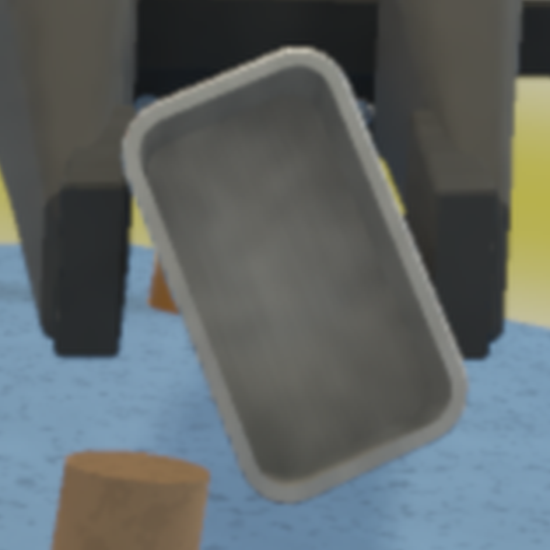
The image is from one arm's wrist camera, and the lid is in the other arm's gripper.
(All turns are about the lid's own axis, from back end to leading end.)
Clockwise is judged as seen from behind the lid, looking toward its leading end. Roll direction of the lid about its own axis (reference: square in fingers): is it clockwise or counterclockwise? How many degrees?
Clockwise, 24 degrees
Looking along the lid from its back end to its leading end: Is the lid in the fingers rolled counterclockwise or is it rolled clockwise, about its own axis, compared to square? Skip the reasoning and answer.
Clockwise
